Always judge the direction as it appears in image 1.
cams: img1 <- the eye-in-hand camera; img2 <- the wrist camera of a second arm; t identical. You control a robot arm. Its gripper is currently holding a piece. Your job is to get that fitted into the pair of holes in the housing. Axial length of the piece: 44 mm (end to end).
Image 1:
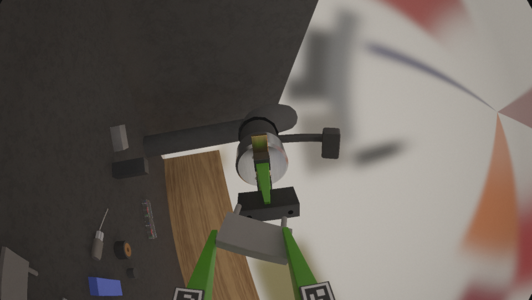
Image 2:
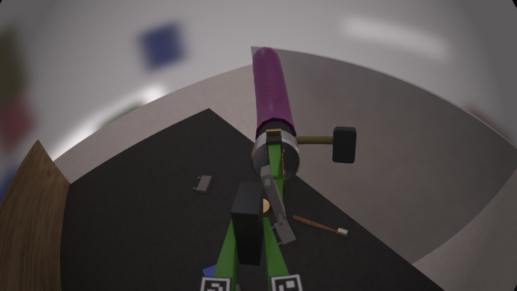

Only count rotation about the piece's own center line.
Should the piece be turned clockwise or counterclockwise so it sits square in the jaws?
counterclockwise

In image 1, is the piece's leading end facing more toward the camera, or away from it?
away
